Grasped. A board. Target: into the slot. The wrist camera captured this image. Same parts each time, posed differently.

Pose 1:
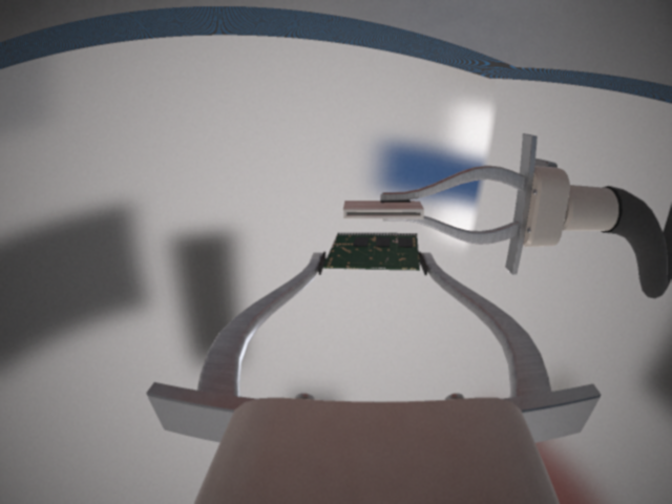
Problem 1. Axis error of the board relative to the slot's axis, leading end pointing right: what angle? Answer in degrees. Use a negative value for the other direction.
6
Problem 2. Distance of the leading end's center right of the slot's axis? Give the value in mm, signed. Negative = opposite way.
-6.5
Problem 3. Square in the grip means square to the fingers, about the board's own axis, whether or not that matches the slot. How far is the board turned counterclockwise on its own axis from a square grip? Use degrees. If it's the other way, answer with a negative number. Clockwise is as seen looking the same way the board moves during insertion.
2
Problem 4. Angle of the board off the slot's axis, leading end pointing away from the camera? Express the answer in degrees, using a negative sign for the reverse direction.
-2
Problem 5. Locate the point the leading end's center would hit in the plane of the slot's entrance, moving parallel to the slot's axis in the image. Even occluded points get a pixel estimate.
(376, 221)
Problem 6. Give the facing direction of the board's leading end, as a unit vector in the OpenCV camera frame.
[0.19, -0.46, 0.87]
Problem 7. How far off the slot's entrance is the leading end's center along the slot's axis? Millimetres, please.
23.9 mm

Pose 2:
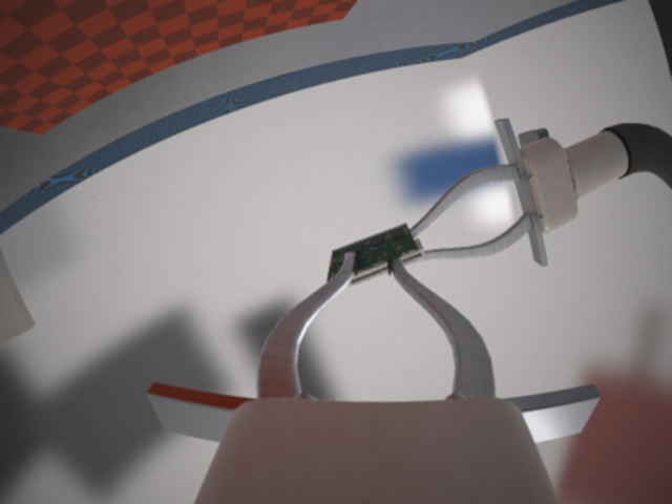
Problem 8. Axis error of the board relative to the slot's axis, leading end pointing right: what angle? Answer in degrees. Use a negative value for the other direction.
-1
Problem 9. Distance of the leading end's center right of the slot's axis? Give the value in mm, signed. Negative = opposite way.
-9.5
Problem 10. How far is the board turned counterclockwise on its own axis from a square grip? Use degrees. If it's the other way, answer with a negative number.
21
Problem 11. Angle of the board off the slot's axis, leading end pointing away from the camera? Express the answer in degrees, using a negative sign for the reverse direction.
-2
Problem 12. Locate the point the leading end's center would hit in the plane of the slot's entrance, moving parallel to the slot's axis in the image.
(369, 237)
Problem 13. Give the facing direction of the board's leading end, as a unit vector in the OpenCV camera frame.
[0.06, -0.37, 0.93]
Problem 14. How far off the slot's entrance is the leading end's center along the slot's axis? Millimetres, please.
0.5 mm

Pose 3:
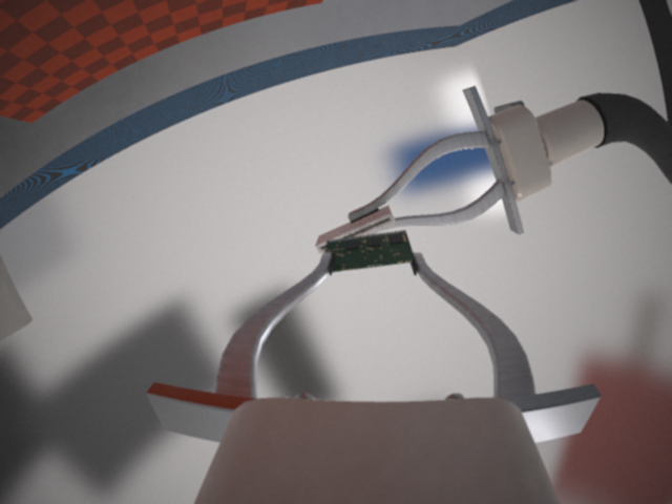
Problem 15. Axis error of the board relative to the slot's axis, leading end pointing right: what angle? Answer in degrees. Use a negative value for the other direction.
0
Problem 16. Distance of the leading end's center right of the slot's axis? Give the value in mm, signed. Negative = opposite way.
8.1
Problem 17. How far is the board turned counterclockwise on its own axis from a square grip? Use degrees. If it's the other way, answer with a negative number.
8
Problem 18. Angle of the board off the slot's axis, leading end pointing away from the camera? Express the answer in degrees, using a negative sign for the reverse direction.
-2
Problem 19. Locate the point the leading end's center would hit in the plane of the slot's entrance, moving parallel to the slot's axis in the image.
(366, 230)
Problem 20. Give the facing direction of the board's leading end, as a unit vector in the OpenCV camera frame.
[0.08, -0.41, 0.91]
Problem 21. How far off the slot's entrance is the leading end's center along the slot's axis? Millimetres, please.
12.0 mm

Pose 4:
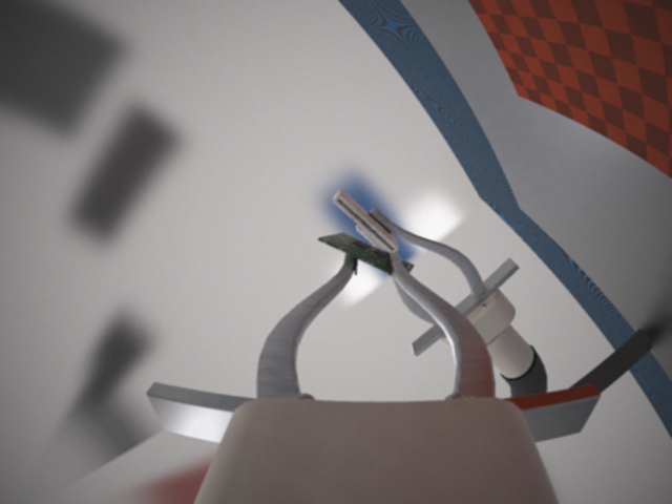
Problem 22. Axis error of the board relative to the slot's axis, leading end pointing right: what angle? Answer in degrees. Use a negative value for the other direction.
13
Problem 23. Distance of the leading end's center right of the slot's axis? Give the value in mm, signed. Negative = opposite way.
7.3
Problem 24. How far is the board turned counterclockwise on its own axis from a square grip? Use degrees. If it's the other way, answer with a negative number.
-23
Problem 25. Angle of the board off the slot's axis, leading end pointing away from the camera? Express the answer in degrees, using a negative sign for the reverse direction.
14
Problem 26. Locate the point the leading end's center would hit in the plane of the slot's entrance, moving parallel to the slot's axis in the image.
(377, 241)
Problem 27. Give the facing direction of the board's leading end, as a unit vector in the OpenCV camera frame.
[0.33, -0.12, 0.93]
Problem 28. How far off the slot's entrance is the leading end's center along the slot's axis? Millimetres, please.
Hard to tell from this far: about 3 to 27 mm. A closer look would help.
